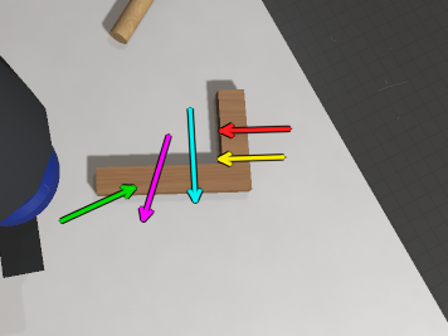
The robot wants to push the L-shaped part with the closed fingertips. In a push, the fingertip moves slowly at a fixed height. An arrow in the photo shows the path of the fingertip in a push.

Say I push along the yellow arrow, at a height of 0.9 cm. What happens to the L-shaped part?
It slides along with almost no turn.
